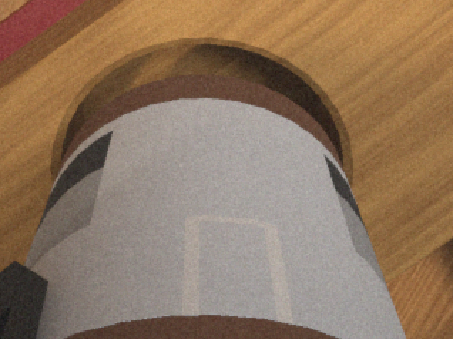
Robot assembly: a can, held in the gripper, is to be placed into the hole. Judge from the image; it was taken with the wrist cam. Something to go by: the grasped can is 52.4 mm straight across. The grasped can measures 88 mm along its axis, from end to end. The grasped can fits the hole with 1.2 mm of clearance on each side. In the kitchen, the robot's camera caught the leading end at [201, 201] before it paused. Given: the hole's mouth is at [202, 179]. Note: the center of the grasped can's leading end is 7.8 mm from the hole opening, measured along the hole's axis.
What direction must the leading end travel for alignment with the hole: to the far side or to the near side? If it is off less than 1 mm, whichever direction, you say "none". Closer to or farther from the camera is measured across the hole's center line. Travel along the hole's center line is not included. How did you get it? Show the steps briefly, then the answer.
Leading end at [201, 201], hole at [202, 179]
Gap along the axis ≈ 7.8 mm
Pushed straight in, it lands at [201, 182]
Its miss has a component of 3.2 px to the far side
Scale that way ≈ 4.52 px/mm
Offset = 3.2 / 4.52 = 0.7 mm
So: none
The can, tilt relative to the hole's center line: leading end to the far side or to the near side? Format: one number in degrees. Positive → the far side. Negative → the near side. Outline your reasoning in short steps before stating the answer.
If it were straight, the can would be seen about 28° from end-on
It's seen about 29° from end-on
Its tail end leans 29 - 28 = 1° to the far side, so its leading end points to the near side
So: -1
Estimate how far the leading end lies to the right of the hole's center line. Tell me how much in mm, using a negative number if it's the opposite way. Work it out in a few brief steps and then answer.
Leading end at [201, 201], hole at [202, 179]
Gap along the axis ≈ 7.8 mm
Pushed straight in, it lands at [201, 182]
Its miss has a component of 0.6 px left
Scale that way ≈ 5.27 px/mm
Offset = 0.6 / 5.27 = 0.1 mm
So: -0.1
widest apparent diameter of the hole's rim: 285 px
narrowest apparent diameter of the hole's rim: 245 px
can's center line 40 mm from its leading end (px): [201, 333]
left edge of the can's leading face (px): [69, 197]
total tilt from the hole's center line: 1 degree
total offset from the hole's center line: 0.7 mm
